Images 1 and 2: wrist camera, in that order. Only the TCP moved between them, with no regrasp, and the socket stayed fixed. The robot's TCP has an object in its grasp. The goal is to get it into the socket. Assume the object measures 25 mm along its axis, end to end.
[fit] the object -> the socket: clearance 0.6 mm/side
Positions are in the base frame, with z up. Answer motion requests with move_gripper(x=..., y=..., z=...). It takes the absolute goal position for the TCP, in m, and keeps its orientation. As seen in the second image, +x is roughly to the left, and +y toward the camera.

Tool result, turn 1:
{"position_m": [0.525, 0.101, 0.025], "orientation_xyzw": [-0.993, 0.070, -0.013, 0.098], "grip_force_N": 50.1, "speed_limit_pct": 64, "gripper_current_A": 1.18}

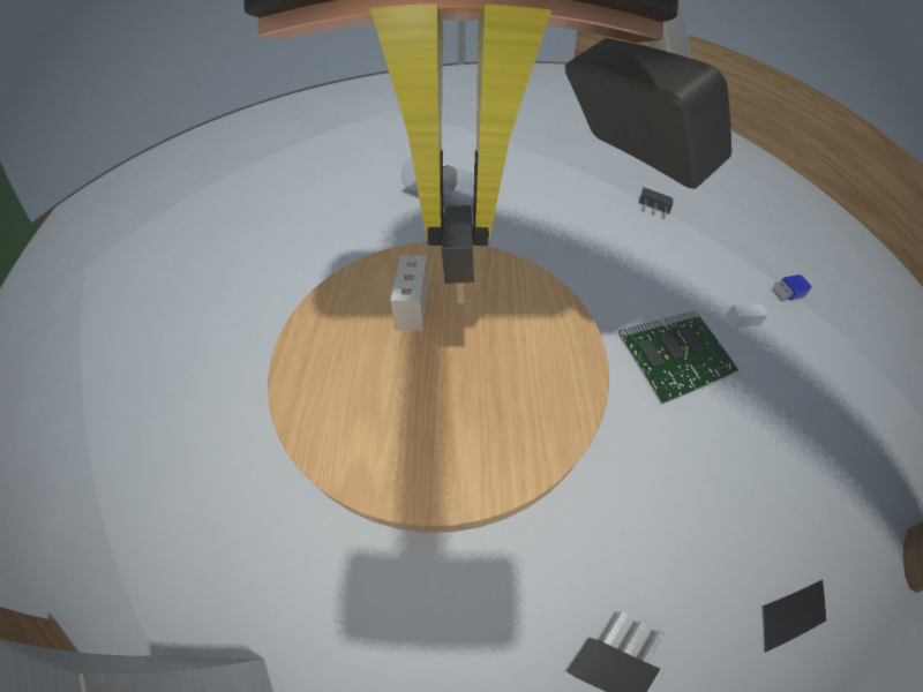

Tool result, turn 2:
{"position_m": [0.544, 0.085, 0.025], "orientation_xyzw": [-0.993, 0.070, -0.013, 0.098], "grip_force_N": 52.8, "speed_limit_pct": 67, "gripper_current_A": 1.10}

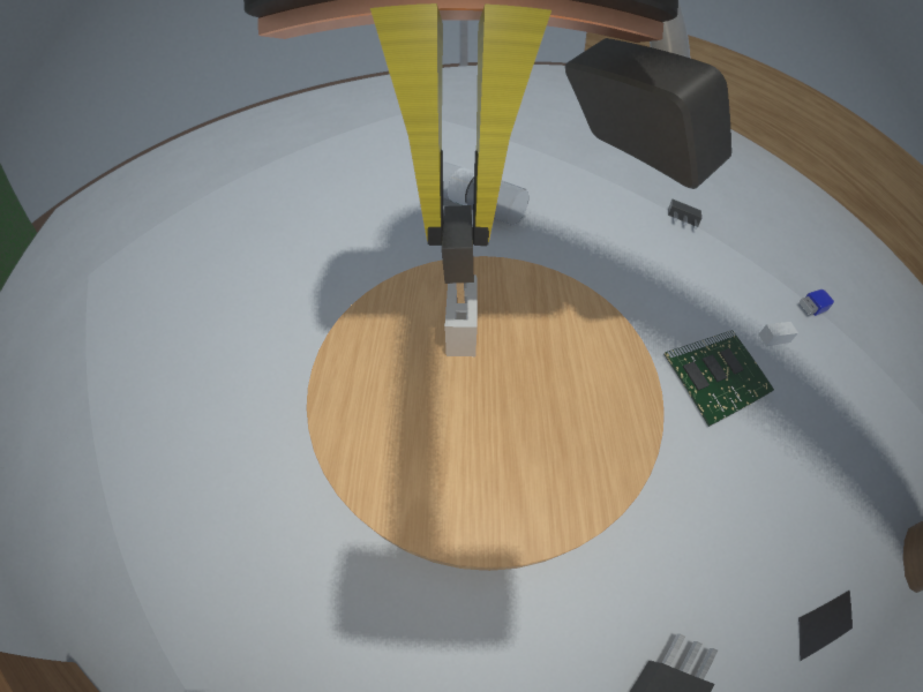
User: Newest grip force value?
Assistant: 52.8 N
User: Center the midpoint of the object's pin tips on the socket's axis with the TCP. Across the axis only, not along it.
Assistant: move_gripper(x=0.544, y=0.085, z=0.025)
